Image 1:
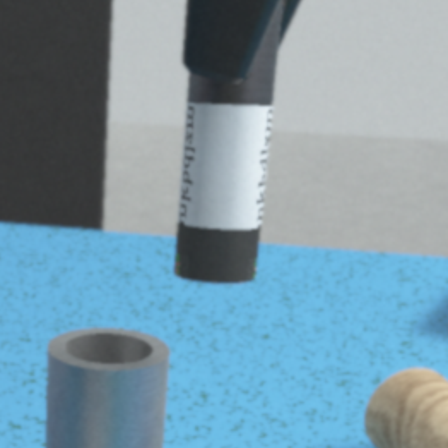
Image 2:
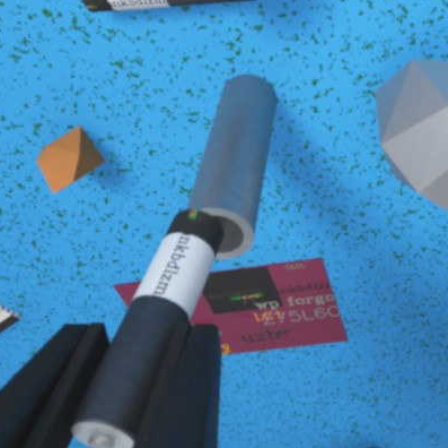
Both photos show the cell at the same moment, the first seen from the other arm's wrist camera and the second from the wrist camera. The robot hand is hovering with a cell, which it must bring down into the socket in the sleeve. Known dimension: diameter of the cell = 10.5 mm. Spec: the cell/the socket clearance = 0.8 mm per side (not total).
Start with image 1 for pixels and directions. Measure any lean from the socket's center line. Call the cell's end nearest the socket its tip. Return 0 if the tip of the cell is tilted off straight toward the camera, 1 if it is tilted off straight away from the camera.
0

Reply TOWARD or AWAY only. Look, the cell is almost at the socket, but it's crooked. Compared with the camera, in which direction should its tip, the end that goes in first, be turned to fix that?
AWAY

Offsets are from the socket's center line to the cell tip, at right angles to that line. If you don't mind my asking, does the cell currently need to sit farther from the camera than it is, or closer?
farther

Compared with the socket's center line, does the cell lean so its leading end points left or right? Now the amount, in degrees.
left, 0.5 degrees

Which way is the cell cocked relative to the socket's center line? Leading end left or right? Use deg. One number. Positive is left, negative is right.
0.5
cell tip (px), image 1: [214, 278]
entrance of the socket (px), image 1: [108, 348]
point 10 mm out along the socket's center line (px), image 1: [111, 277]
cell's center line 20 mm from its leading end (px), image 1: [228, 116]
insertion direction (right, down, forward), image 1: [-0.01, 0.90, 0.43]
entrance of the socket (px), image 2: [217, 234]
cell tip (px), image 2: [199, 226]
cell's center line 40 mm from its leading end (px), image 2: [114, 413]
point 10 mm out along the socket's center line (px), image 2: [209, 267]
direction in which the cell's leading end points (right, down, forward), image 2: [0.14, -0.67, 0.73]
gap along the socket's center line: 12 mm
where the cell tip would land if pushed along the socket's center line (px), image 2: [209, 189]
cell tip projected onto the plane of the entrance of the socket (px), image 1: [207, 361]
